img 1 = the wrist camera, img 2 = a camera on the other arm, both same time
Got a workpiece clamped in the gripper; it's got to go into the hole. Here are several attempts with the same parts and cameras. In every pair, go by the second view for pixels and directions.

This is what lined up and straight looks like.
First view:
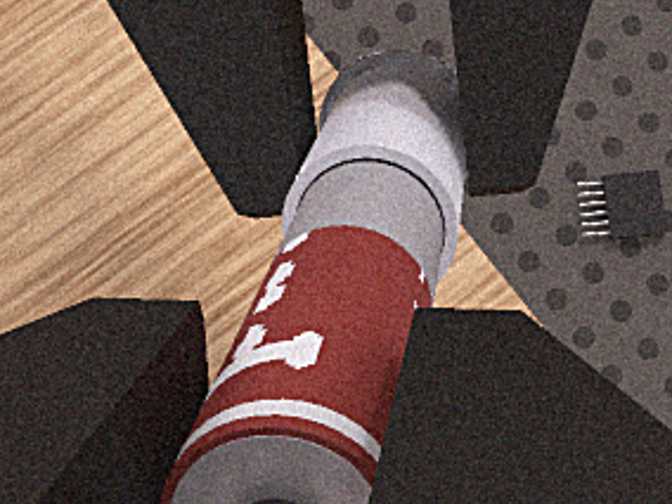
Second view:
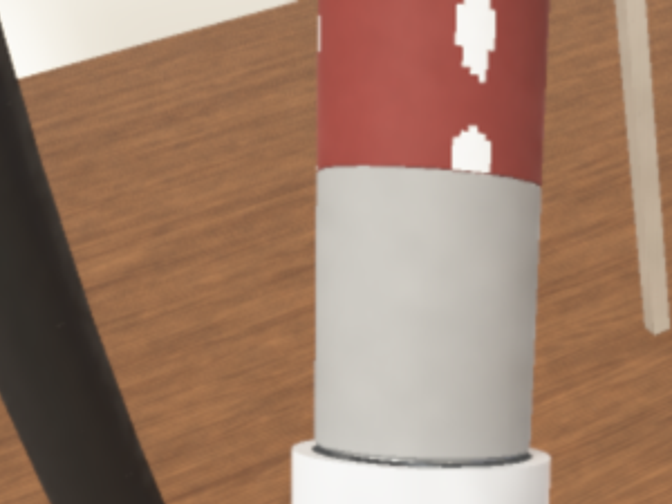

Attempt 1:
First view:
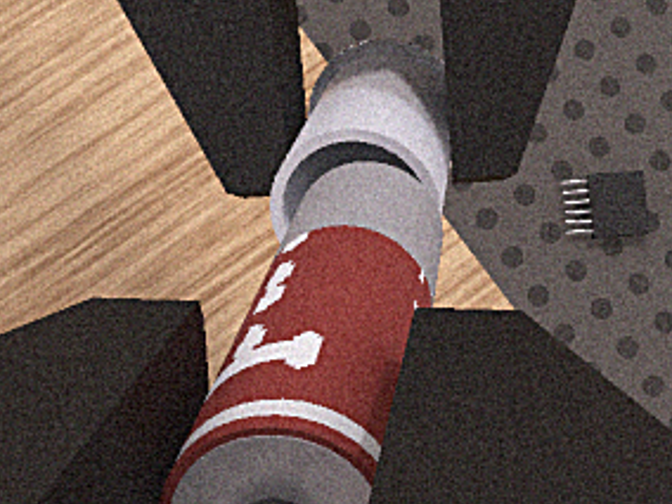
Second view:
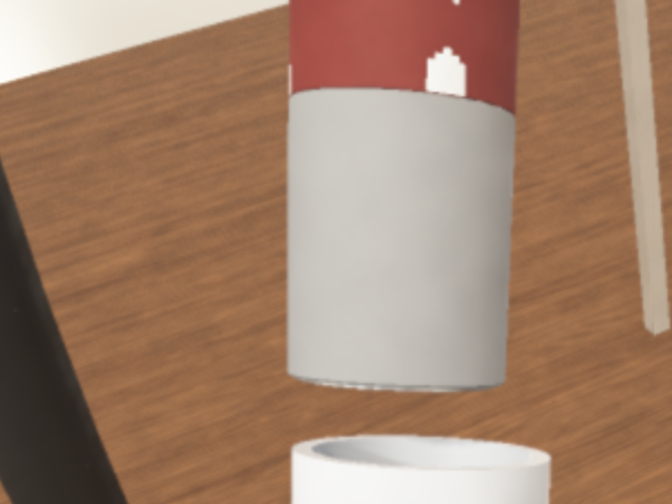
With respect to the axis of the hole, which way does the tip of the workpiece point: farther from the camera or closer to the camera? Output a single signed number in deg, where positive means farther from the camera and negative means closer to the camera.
0.0
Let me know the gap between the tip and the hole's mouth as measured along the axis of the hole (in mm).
4.5 mm

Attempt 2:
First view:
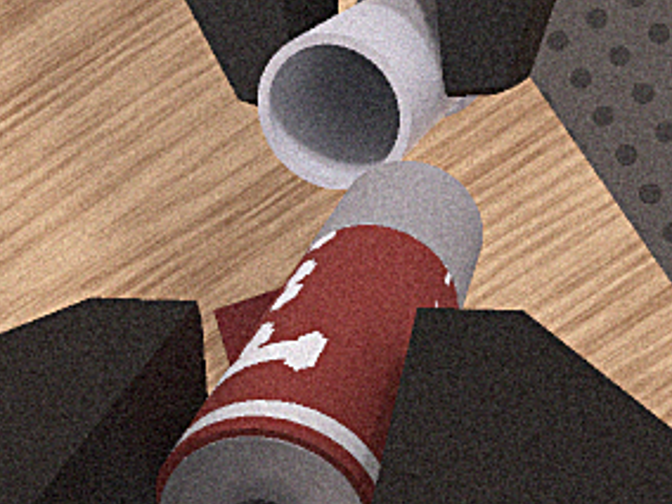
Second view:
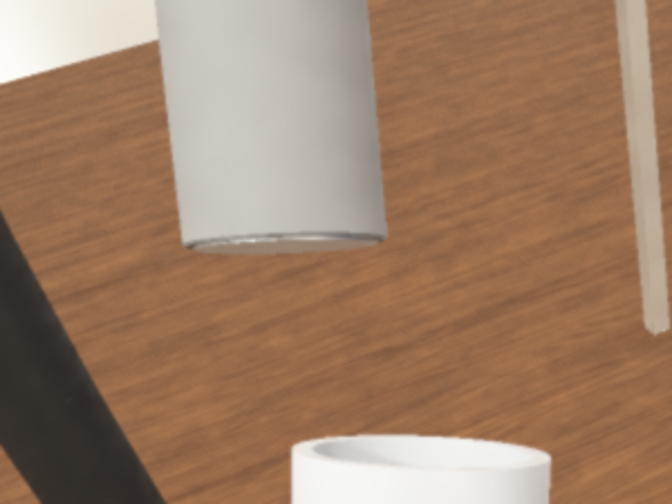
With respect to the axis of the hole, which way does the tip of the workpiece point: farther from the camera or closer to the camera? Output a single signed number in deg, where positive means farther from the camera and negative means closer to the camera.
-2.0
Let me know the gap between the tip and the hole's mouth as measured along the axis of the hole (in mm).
13.2 mm
